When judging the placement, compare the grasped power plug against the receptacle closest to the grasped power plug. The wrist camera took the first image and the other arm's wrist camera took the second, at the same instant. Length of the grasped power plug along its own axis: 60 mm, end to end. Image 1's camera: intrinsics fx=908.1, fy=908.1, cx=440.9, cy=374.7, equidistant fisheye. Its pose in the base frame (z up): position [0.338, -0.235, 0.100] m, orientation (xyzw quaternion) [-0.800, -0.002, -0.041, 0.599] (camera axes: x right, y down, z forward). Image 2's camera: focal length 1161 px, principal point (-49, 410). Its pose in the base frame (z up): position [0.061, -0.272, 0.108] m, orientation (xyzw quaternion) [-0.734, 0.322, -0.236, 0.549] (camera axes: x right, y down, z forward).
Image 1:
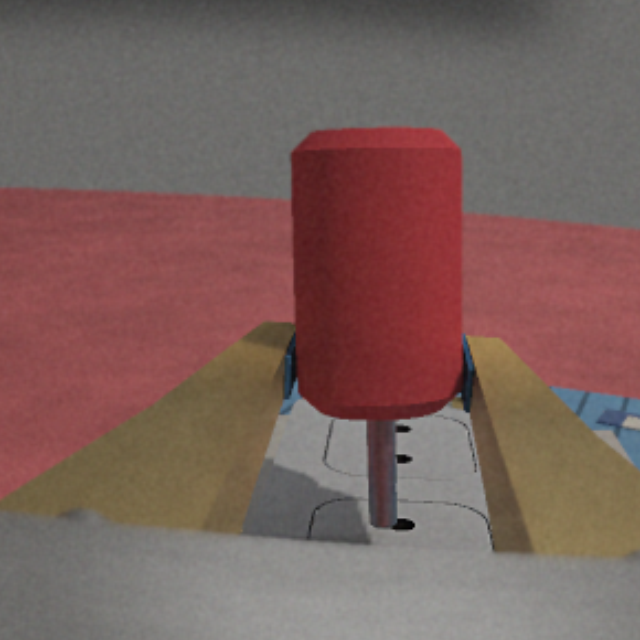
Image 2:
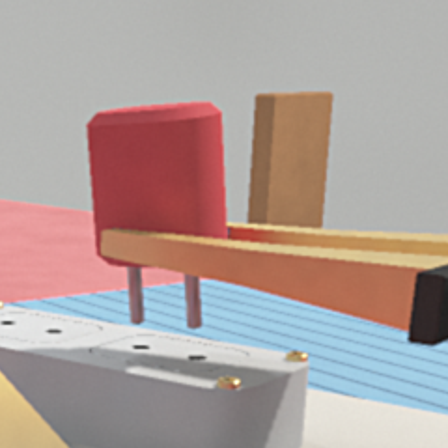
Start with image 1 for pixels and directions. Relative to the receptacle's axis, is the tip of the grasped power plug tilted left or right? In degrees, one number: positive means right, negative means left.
4

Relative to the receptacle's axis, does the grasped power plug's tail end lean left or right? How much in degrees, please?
4° left

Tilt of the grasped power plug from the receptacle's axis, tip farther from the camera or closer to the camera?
Closer
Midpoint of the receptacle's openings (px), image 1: (400, 548)
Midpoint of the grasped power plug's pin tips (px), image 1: (384, 504)
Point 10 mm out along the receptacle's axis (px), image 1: (404, 495)
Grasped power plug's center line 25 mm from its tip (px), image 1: (380, 357)
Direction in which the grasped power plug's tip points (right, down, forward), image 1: [0.01, 0.98, 0.21]
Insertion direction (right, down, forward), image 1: [-0.07, 0.96, 0.28]
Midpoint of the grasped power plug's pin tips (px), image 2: (165, 325)
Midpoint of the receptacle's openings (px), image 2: (168, 352)
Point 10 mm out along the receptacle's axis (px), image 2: (170, 318)
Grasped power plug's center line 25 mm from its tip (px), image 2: (160, 238)
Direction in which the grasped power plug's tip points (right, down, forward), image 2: [0.11, 0.95, 0.29]
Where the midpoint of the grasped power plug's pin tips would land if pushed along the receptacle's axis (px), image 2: (164, 354)
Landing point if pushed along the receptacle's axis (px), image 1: (382, 549)

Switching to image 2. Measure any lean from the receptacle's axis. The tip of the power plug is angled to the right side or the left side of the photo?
It is angled to the right side.

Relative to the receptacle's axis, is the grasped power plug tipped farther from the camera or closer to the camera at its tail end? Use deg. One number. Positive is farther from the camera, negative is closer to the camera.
-1

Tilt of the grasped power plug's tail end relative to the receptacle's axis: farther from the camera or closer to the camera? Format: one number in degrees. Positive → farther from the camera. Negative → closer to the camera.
-1
